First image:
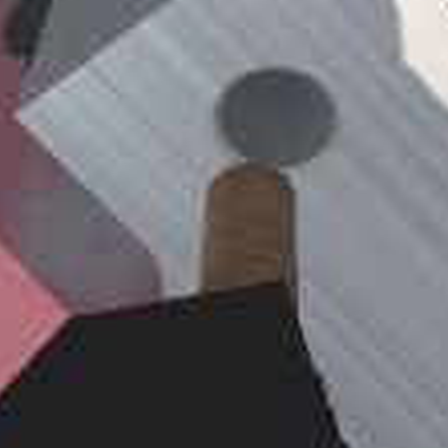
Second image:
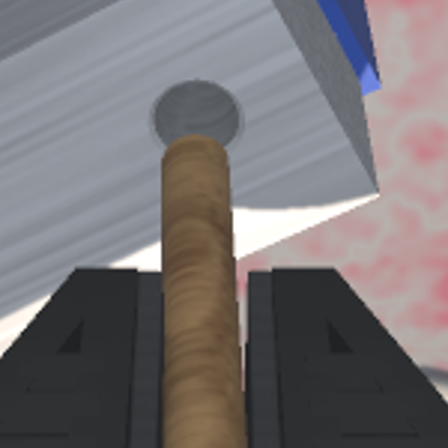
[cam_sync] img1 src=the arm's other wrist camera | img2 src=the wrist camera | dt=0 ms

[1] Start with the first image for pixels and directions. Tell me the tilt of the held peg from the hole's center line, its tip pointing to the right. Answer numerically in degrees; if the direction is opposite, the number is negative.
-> -3
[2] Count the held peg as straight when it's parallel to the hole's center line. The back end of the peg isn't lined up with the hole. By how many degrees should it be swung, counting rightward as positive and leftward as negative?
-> -3°
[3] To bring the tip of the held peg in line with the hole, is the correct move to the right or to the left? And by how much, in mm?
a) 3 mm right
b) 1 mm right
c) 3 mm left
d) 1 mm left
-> b
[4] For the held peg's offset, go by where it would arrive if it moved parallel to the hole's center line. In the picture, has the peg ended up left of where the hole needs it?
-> Yes
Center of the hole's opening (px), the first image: (277, 123)
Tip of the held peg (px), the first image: (251, 201)
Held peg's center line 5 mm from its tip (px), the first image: (249, 244)
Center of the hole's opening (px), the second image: (196, 123)
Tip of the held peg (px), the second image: (195, 163)
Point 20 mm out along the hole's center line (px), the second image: (195, 242)
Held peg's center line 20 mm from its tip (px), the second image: (200, 308)
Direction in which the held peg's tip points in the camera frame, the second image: [-0.03, -0.67, 0.75]
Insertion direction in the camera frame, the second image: [0.00, -0.62, 0.78]
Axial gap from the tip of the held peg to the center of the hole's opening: 9 mm
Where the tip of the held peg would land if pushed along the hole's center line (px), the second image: (195, 111)
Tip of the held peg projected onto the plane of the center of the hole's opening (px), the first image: (260, 126)
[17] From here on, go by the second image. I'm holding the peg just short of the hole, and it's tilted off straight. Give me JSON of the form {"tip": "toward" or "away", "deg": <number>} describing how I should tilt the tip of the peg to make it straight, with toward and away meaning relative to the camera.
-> {"tip": "away", "deg": 3}
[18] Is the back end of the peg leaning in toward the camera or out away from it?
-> away
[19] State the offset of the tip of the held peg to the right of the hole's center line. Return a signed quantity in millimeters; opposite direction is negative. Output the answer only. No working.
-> 0
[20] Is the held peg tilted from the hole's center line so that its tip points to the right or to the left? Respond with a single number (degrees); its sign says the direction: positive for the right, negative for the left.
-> -2
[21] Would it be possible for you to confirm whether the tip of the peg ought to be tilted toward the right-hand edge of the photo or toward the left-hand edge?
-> It ought to be tilted toward the right-hand edge.
